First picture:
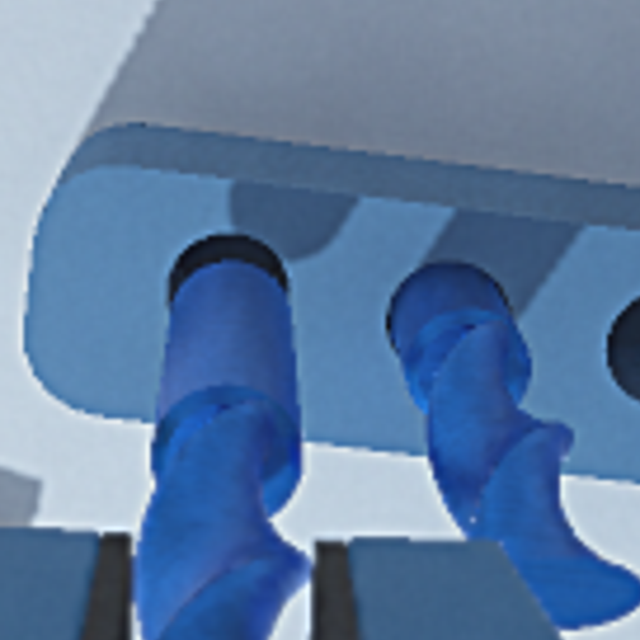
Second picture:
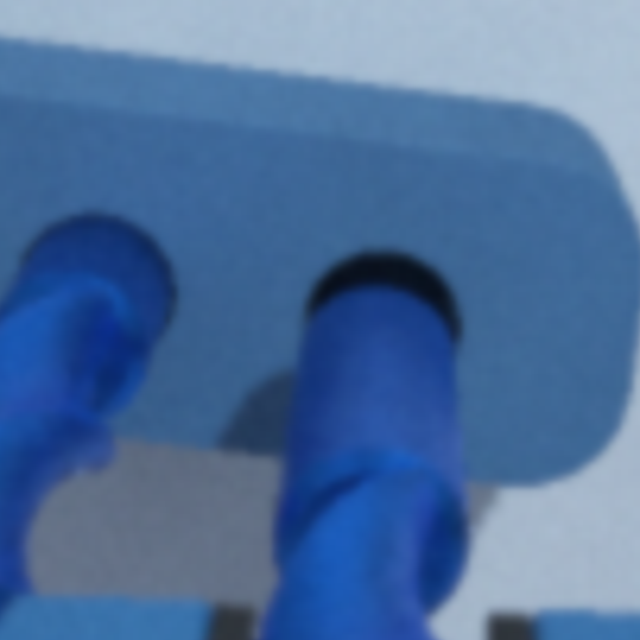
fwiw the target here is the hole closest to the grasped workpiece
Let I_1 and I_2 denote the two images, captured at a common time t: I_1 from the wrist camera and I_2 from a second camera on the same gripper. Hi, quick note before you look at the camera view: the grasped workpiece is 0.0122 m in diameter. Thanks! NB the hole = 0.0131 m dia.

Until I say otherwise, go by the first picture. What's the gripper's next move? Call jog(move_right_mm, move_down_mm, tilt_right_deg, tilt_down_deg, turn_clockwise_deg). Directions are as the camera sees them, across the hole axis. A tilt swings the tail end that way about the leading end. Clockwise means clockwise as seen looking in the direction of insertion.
jog(-0.4, 0.0, 0, 0, 0)
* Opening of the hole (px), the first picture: (228, 293)
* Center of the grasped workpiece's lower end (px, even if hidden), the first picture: (231, 317)
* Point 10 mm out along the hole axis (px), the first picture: (227, 318)
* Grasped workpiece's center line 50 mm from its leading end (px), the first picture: (226, 502)
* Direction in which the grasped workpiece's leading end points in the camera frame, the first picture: [0.01, -0.20, 0.98]
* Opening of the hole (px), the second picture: (381, 327)
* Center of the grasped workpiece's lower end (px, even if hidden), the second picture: (375, 360)
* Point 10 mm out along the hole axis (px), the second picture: (380, 362)
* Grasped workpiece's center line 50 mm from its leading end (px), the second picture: (370, 599)
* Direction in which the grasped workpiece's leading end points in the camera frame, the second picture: [0.01, -0.18, 0.98]
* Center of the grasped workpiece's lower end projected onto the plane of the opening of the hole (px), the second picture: (376, 327)
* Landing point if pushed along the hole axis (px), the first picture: (231, 293)
